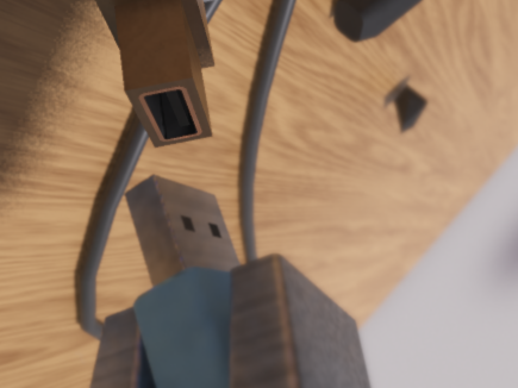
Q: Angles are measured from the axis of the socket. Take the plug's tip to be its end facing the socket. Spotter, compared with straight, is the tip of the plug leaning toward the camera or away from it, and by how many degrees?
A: Away from the camera, 2°
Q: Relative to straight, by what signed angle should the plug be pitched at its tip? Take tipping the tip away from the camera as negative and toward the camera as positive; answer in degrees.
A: +2°
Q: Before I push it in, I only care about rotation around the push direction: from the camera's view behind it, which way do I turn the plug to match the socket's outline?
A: Clockwise
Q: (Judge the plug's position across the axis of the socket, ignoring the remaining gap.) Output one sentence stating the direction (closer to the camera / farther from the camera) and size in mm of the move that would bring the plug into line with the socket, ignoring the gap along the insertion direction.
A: Move it 6.9 mm farther from the camera.
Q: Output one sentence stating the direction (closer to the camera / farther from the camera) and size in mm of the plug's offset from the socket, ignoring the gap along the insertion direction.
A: The plug is 6.9 mm closer to the camera.
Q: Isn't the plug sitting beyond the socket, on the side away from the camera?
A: No
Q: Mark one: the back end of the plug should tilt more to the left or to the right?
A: left
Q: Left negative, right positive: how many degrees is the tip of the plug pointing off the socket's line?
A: -10°
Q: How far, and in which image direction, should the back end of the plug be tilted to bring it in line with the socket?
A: 10° to the left
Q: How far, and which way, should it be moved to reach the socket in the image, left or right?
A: 1.4 mm right
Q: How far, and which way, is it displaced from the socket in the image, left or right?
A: 1.4 mm left
